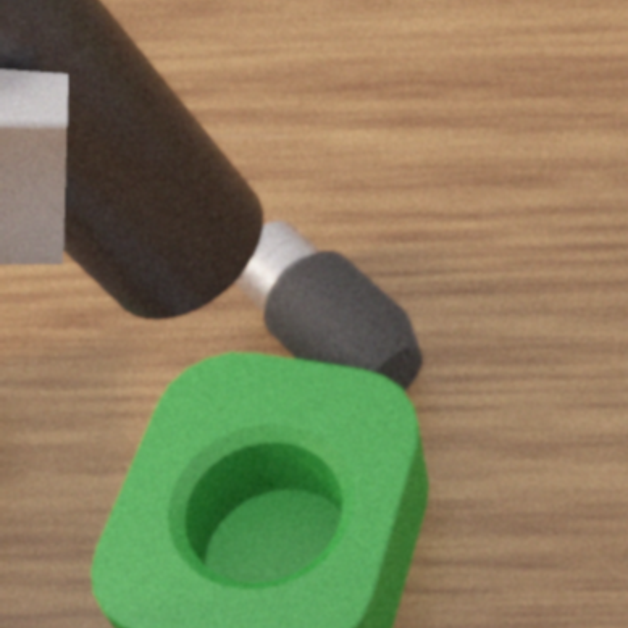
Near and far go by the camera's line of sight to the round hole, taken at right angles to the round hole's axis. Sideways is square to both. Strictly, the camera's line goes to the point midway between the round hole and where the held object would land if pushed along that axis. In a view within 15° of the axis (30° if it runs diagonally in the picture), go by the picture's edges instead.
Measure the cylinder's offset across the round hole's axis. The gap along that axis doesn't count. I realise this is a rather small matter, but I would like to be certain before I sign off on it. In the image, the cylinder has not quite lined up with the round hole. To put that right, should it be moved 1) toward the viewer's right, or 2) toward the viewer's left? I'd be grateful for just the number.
2
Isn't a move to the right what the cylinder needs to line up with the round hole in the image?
No
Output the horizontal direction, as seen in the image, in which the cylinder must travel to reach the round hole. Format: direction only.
left
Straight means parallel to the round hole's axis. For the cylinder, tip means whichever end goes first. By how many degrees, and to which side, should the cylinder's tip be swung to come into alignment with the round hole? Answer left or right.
17 degrees, left
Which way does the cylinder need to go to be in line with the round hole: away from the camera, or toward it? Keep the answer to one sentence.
It needs to go away from the camera.
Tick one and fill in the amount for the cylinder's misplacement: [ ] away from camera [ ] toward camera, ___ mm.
Toward camera, 2.4 mm
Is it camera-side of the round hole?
Yes.
